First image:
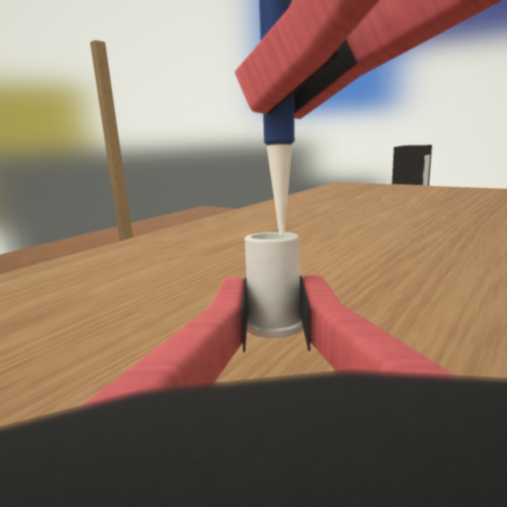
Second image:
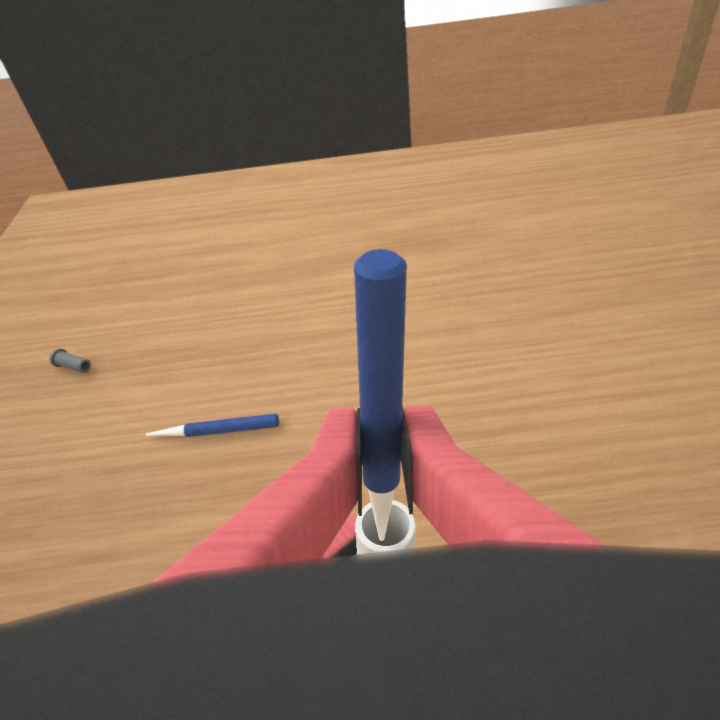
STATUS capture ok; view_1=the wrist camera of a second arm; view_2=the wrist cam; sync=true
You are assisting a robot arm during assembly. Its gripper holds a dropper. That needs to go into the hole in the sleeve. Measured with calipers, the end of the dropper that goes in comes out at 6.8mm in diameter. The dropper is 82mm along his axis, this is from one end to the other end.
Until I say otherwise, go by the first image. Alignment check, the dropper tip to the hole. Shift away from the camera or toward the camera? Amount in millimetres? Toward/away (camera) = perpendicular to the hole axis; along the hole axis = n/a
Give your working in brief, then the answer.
The first image: tip at (281, 234), hole at (271, 236)
The second image: tip at (381, 538), hole at (385, 524)
Let g be the gap along the axis, d the offset away from the first image's camera, and s the offset to the right in the first image
s ≈ 2.9 mm
In the first image it looks 0.2 mm out along the axis: 0.99 g + 0.15 d = 0.2
In the second image it looks -1.0 mm across the axis (right is positive): 0.77 d + 0.64 s = -1.0
Solving: g = 0.8 mm, d = -3.7 mm
=> Away, 3.7 mm
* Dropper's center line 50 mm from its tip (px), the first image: (276, 43)
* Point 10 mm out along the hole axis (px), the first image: (270, 201)
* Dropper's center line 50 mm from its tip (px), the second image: (381, 401)
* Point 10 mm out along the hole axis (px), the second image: (385, 501)
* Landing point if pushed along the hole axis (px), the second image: (381, 540)
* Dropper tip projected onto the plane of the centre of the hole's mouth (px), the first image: (281, 237)
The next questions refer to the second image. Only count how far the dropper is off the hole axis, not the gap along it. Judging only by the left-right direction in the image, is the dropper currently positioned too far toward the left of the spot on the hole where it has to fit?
Yes
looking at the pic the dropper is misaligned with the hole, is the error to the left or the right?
to the left
